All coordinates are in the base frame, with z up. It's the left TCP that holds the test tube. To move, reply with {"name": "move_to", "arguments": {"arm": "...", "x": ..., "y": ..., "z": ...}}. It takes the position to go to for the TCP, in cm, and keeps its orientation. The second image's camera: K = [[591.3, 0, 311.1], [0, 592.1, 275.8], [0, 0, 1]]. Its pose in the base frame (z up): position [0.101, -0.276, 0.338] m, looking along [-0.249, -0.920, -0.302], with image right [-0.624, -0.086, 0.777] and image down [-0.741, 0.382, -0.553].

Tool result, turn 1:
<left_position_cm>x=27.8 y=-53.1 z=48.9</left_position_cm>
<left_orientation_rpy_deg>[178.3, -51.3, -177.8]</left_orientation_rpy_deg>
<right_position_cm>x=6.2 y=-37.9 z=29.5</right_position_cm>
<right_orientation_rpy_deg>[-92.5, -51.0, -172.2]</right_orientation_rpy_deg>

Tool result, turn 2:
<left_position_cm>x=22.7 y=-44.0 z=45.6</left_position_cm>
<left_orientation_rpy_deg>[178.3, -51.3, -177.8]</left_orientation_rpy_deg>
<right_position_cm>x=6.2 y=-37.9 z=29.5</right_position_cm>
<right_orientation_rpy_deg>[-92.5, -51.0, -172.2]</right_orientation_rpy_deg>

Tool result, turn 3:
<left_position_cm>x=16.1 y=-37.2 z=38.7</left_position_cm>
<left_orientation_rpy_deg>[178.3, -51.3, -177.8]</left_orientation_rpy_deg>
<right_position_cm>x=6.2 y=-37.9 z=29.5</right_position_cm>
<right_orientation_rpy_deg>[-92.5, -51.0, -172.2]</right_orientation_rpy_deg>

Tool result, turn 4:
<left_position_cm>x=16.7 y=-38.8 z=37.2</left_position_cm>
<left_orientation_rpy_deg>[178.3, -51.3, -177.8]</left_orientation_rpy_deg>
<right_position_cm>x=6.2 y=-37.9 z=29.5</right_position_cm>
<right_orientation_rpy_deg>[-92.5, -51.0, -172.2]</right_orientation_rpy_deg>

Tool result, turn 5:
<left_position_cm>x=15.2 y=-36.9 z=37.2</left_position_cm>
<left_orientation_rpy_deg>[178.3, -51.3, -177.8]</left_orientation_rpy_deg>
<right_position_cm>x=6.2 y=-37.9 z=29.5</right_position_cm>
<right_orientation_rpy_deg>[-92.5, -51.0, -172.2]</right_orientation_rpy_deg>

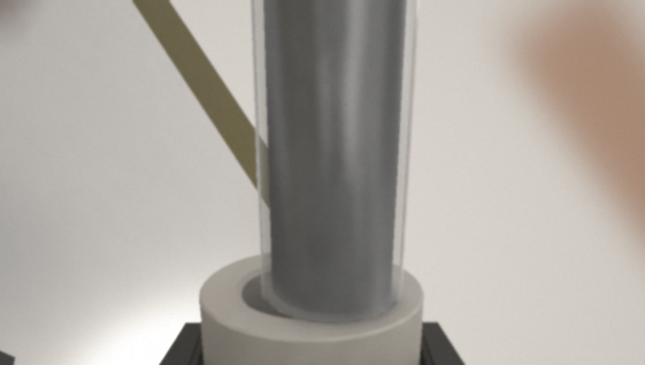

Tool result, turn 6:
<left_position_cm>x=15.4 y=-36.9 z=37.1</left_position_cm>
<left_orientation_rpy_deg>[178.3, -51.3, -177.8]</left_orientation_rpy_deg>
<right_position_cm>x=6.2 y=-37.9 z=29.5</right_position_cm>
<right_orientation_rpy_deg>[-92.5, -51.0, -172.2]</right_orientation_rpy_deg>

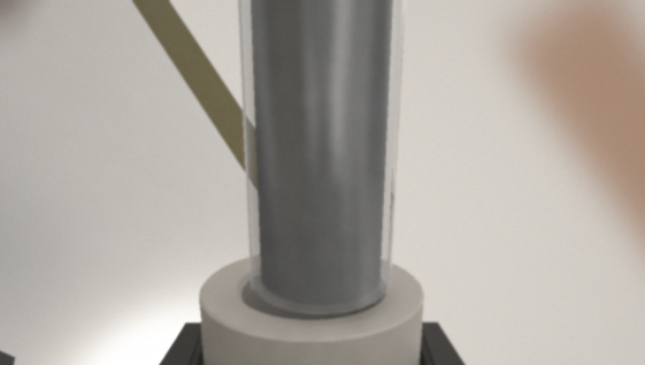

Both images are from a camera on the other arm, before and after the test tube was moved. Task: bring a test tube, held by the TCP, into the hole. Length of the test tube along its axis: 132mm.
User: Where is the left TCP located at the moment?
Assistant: x=15.4 y=-36.9 z=37.1
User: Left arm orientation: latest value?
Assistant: [178.3, -51.3, -177.8]
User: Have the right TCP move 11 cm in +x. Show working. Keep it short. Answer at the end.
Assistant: Now at x=6.2 y=-37.9 z=29.5
Move by x=11.0 y=0.0 z=0.0
x: 6.2 + 11.0 = 17.2
y: -37.9 + 0.0 = -37.9
z: 29.5 + 0.0 = 29.5
So: {"name": "move_to", "arguments": {"arm": "right", "x": 17.2, "y": -37.9, "z": 29.5}}
